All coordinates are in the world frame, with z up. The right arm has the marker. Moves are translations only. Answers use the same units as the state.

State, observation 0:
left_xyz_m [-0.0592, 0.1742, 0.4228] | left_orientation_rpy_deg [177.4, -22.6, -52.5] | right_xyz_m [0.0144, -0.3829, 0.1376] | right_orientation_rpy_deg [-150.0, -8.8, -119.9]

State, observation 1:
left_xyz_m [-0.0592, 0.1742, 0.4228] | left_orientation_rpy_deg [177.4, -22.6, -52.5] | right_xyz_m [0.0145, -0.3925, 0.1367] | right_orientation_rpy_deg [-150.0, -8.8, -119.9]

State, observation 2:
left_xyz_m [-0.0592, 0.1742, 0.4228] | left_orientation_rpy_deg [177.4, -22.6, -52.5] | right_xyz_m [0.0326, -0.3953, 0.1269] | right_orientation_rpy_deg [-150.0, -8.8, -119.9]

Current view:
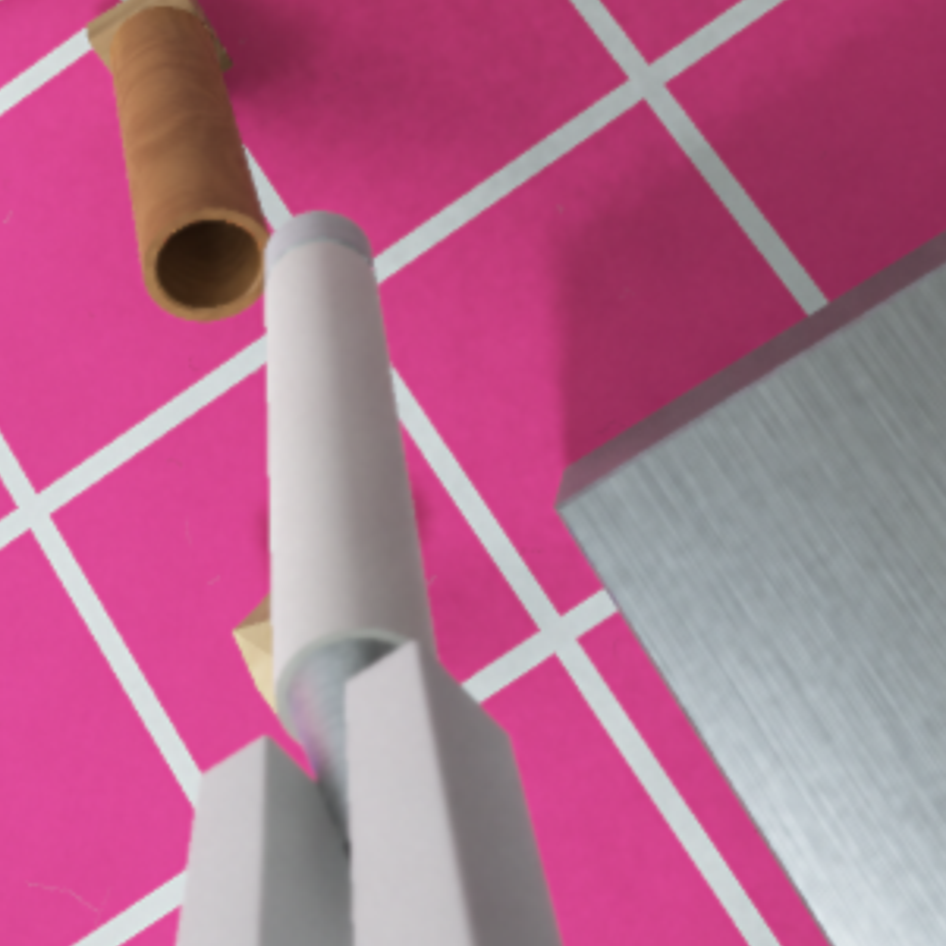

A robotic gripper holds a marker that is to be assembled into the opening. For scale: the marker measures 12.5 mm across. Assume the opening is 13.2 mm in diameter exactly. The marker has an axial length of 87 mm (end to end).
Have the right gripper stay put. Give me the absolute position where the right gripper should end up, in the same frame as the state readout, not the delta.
[0.0326, -0.3953, 0.1269]
